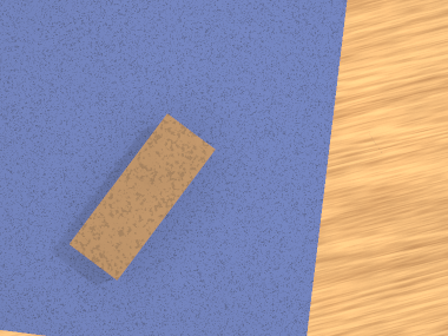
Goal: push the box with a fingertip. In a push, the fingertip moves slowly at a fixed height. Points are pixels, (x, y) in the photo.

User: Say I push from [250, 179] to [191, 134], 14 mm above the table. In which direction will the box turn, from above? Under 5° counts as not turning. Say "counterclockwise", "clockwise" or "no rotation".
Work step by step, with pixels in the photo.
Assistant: In the photo, it goes mostly left.
The center of mass is at [143, 196].
The push's line passes above the center of mass.
Pushing left, above the center of mass, turns it counterclockwise.
Answer: counterclockwise
